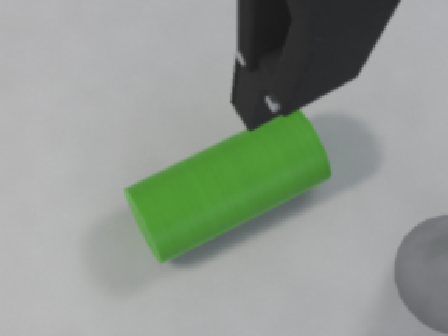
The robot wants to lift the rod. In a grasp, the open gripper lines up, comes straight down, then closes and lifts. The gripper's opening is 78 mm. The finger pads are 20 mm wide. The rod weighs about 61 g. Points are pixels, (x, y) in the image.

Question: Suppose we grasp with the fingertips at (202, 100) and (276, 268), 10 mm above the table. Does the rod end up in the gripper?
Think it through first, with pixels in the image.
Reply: Way in: clear.
The fingers overlap it by 23 mm from their tips.
Width at the pads: 34 mm
Once gripped, the pads press on it about 5° from head-on.
Weight: about 61 g
Center of mass: (227, 184), 6 mm horizontally from the middle of where it's gripped
The pads can hold that.
Answer: Yes.
